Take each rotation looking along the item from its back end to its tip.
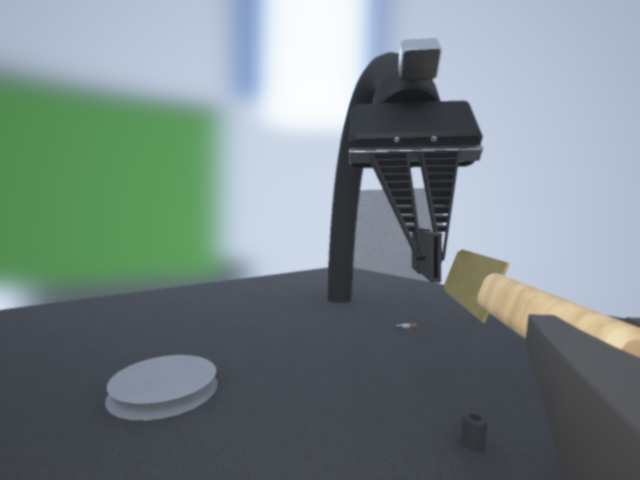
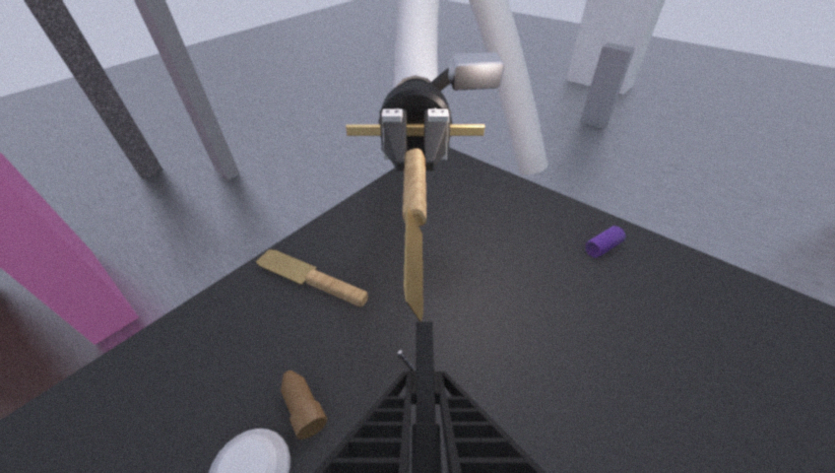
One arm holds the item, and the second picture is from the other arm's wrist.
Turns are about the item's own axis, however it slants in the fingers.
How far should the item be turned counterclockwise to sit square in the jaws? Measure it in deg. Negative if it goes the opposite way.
20
